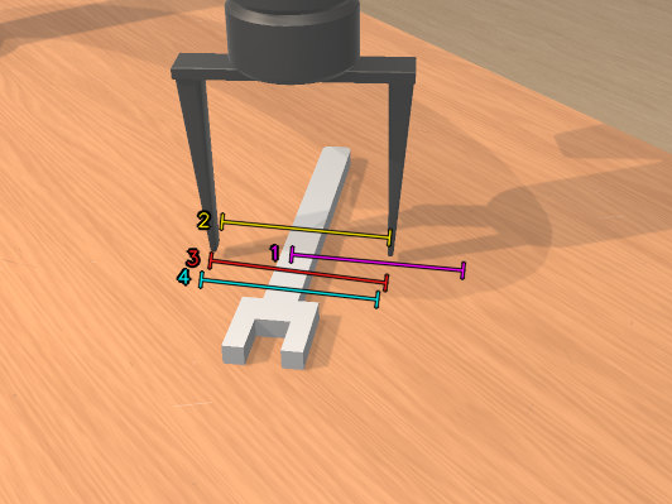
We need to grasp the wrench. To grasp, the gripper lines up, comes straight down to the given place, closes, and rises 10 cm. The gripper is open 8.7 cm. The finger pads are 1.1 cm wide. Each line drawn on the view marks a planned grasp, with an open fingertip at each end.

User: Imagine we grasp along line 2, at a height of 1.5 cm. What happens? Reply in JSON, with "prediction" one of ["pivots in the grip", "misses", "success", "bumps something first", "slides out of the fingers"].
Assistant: {"prediction": "misses"}
